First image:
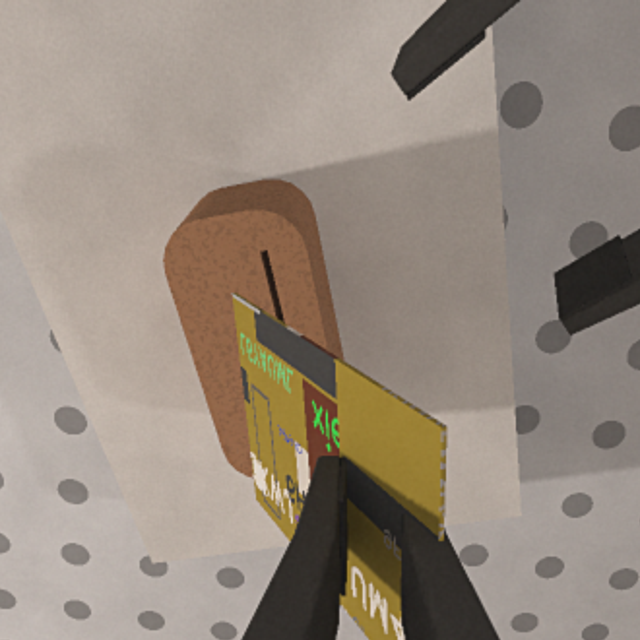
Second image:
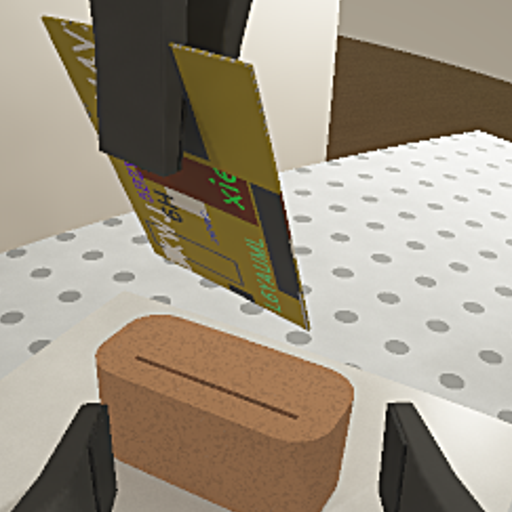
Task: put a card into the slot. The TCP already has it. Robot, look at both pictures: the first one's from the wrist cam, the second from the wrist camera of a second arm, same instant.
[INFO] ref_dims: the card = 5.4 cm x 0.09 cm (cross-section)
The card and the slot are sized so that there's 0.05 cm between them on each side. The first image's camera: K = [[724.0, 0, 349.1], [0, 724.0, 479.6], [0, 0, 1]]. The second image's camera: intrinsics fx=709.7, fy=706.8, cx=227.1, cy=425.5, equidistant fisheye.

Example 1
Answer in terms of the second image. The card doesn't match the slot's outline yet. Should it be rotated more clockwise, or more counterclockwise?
It should be rotated more counterclockwise.
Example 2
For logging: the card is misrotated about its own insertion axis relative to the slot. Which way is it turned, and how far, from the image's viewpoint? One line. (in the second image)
clockwise 9.2 degrees
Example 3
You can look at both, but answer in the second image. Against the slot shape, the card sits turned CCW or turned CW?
CW
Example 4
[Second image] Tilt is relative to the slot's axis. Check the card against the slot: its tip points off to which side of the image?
Right
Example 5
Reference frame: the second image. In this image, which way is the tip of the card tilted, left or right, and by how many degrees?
Right, 13.1 degrees
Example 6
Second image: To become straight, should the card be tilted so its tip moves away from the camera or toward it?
It should be tilted so its tip moves toward the camera.
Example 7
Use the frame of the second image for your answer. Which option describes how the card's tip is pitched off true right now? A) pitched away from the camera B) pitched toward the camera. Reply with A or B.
A
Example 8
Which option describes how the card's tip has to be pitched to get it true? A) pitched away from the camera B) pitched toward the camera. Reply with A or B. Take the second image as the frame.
B
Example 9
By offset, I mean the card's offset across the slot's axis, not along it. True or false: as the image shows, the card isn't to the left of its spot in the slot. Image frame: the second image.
True
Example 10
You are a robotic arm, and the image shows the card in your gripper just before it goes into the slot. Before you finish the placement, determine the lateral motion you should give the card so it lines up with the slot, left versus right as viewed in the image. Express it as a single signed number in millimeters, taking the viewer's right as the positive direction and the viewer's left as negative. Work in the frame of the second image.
-3.8 mm
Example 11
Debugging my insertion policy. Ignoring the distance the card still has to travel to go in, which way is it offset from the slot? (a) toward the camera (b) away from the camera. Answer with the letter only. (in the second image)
b
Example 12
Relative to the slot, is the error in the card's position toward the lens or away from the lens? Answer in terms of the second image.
Away from the lens
